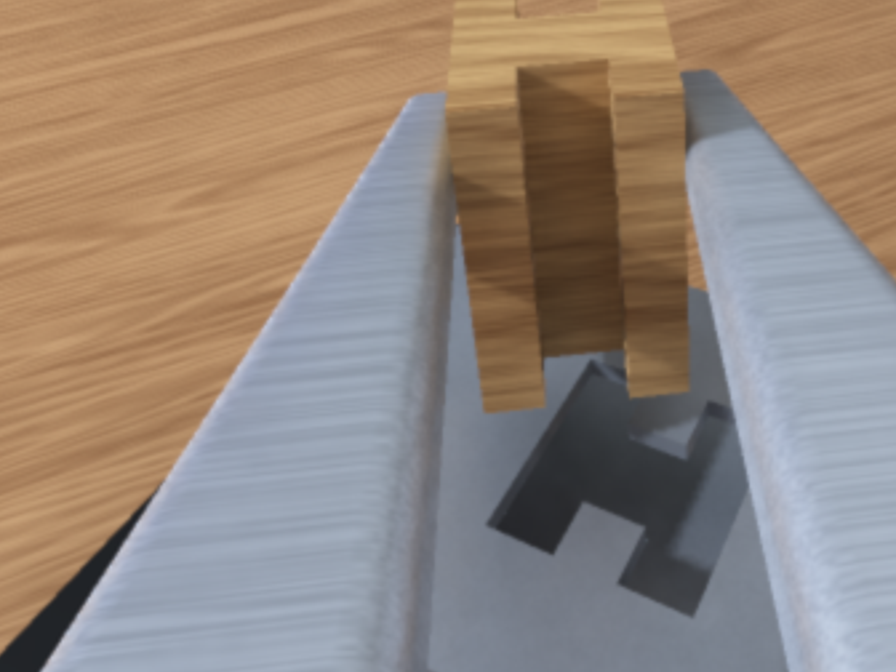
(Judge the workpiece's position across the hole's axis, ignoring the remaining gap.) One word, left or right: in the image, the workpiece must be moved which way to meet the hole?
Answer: right
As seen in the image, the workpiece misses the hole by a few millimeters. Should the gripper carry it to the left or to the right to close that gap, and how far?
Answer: To the right, 5.6 mm
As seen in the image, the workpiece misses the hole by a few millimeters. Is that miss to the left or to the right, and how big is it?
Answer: To the left, 5.6 mm
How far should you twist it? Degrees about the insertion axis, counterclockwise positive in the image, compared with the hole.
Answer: -32
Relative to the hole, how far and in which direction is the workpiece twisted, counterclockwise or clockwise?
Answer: It's twisted 32° counterclockwise.
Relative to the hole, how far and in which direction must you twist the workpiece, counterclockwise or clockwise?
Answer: Twist it 32° clockwise.
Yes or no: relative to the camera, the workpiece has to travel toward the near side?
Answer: Yes
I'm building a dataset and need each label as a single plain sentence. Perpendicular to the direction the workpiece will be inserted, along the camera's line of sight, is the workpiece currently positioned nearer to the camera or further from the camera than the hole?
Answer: It is positioned further from the camera.
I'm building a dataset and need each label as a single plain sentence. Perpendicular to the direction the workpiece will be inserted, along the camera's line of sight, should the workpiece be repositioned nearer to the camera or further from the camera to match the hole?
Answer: It should be repositioned nearer to the camera.
